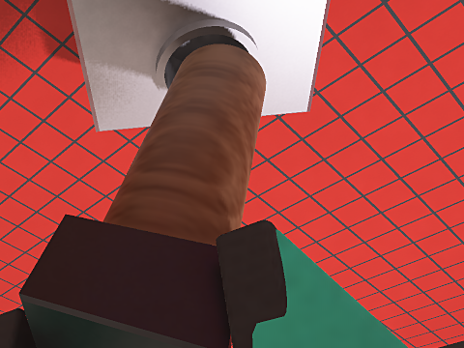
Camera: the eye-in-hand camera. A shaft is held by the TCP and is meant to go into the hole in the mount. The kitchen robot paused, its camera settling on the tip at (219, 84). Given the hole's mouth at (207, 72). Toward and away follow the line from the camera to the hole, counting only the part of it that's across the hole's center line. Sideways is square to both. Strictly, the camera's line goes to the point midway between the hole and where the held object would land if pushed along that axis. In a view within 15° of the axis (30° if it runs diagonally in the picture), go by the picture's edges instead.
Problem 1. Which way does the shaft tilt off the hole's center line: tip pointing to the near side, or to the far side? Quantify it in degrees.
far side, 10°

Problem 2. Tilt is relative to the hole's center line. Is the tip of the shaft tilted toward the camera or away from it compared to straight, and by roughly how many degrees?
Away from the camera, 10°

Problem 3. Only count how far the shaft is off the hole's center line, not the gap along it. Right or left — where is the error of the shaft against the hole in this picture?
Right

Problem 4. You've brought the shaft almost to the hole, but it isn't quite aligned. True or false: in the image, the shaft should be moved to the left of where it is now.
True

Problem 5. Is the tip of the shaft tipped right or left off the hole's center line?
right

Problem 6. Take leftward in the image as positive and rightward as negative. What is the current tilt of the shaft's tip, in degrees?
-16°
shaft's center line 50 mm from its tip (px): (172, 226)
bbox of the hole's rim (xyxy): [164, 34, 251, 106]
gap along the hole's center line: 8 mm
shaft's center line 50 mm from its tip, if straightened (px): (262, 254)
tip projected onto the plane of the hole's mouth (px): (215, 67)
